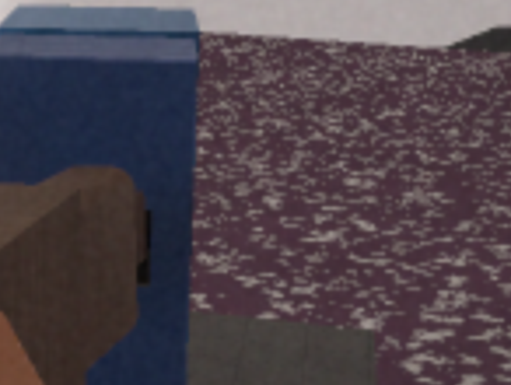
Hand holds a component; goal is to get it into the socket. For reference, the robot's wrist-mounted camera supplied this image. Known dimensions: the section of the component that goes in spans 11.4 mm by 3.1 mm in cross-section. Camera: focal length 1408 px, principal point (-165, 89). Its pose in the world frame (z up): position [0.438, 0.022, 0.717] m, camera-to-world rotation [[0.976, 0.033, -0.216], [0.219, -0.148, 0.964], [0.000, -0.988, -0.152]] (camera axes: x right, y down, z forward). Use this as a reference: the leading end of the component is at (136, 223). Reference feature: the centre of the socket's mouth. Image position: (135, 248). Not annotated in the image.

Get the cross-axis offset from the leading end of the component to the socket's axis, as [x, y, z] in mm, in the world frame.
[0.0, 0.0, -4.5]
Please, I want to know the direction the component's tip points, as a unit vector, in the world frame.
[0.29, 0.96, 0.00]
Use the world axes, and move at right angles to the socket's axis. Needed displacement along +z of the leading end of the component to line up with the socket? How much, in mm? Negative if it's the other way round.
-4.5
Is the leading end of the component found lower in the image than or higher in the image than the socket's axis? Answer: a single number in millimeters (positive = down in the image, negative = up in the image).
-4.5
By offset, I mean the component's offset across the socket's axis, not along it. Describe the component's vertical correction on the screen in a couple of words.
Move it down
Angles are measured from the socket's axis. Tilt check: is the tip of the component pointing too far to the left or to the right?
right
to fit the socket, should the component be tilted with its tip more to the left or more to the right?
left
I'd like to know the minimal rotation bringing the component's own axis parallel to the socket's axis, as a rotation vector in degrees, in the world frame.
[0, 0, 17]
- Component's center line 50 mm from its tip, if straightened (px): (131, 314)
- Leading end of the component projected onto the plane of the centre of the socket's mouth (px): (136, 222)
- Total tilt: 17°
